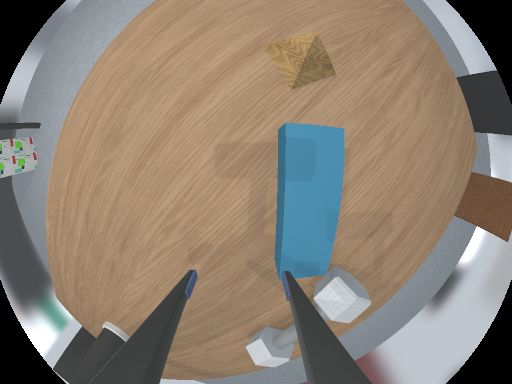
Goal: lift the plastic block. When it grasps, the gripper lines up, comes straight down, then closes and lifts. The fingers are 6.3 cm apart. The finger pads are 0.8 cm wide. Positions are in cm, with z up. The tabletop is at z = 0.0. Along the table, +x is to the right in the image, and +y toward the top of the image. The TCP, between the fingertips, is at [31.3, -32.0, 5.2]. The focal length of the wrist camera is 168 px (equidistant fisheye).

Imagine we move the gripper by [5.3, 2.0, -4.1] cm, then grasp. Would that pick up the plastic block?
Yes
